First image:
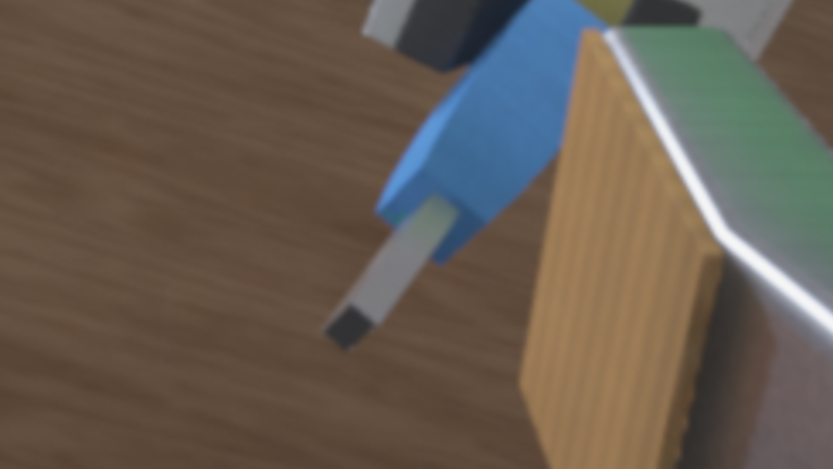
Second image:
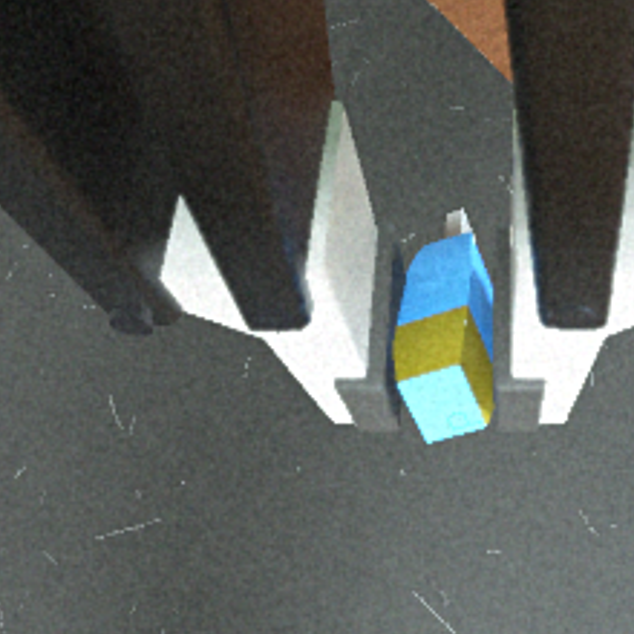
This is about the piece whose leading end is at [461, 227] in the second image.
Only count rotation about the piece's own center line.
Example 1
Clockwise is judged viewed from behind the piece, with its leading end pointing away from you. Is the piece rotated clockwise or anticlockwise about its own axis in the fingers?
Anticlockwise
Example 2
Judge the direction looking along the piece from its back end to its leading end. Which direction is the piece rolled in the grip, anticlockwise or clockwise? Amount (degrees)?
Anticlockwise, 19 deg
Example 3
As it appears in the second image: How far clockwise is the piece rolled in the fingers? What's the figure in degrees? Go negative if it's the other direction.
-19
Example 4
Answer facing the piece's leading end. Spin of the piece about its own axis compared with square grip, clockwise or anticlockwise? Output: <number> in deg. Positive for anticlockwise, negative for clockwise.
-19
